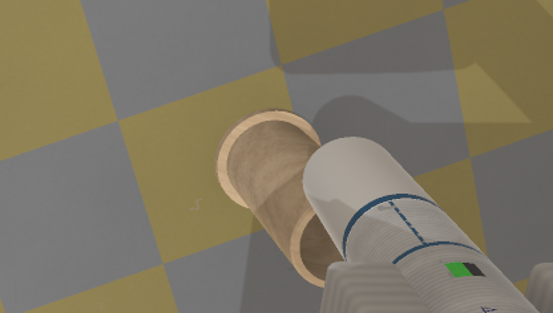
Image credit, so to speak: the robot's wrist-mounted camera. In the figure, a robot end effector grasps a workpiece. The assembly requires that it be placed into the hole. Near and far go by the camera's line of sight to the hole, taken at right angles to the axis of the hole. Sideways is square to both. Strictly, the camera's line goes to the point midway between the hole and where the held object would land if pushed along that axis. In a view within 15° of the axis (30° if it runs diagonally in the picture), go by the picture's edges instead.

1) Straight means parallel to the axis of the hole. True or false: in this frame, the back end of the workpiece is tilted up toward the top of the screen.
False
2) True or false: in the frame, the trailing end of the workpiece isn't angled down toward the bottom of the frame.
False
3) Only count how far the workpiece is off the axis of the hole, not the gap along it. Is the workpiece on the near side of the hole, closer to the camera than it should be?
Yes
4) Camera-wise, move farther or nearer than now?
Farther
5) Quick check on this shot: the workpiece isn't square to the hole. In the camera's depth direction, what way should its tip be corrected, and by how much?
Toward the camera, 7.4°
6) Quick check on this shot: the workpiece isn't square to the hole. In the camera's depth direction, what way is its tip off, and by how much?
Away from the camera, 7.4°
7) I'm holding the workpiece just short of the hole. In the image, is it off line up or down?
up
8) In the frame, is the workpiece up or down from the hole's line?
It's up from the line in the frame.
